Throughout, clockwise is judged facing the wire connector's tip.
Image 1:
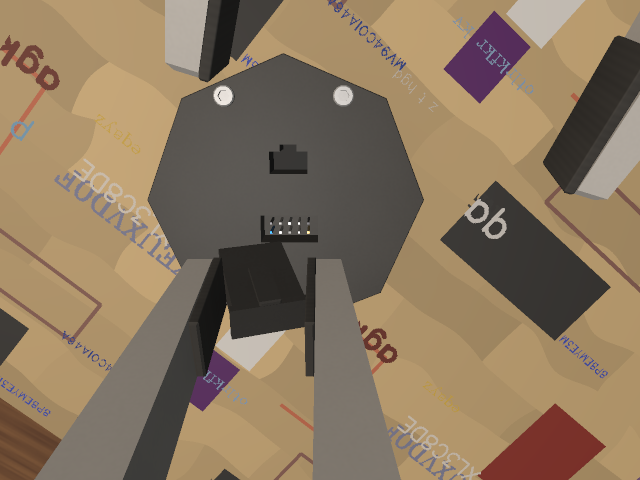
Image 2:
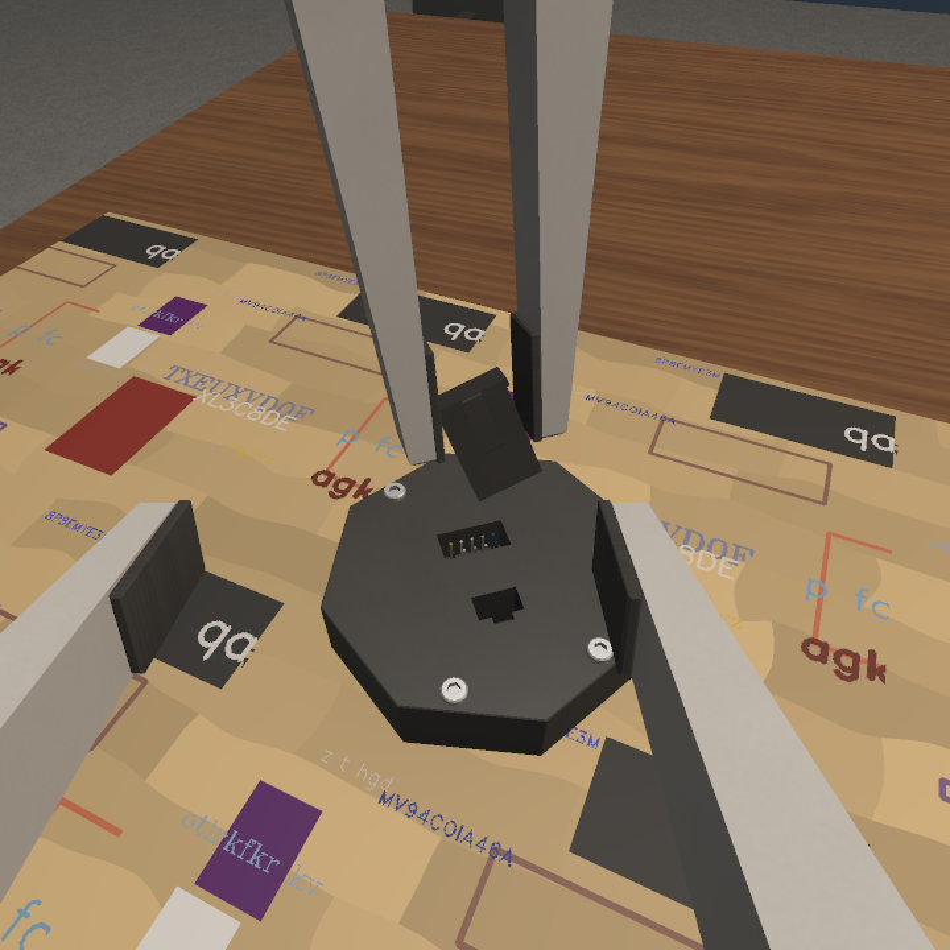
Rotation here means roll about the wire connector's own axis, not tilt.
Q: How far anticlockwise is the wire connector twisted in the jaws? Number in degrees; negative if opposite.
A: 3
